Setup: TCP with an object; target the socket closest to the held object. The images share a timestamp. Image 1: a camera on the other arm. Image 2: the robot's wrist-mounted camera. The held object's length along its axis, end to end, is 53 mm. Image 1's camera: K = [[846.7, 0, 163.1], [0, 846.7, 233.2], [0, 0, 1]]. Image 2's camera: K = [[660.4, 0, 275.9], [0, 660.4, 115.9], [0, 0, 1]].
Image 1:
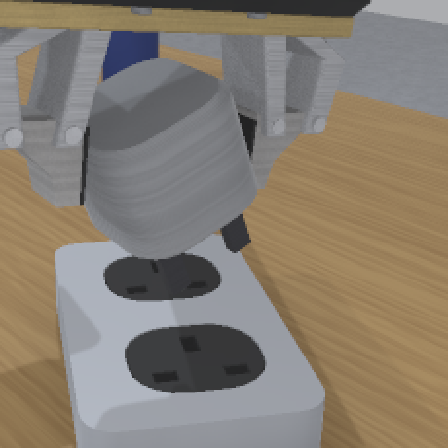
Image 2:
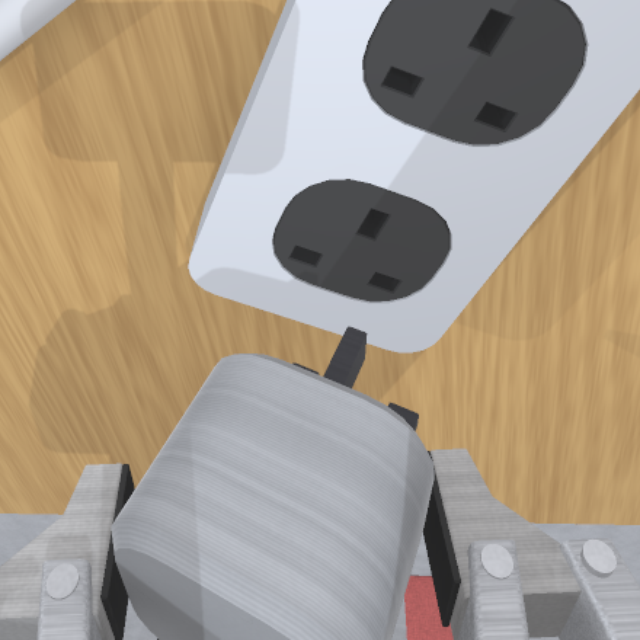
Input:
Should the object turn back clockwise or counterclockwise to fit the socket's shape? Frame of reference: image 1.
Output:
clockwise
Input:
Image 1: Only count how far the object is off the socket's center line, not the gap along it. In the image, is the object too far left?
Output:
Yes
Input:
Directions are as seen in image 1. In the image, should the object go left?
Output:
No
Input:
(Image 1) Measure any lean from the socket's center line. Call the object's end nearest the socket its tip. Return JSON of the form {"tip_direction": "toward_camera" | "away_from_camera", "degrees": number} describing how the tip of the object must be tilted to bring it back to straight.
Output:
{"tip_direction": "toward_camera", "degrees": 13.7}
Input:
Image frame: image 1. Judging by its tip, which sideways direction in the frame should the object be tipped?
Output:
Left
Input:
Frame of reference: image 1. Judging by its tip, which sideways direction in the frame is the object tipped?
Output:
Right
